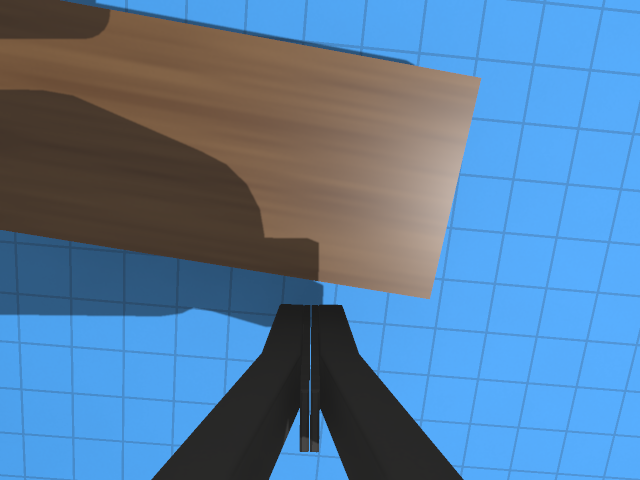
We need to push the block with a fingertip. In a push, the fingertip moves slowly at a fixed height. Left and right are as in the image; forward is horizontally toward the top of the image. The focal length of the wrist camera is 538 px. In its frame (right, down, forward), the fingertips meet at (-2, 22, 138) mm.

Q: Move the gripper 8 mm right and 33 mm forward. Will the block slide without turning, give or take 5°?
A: No.
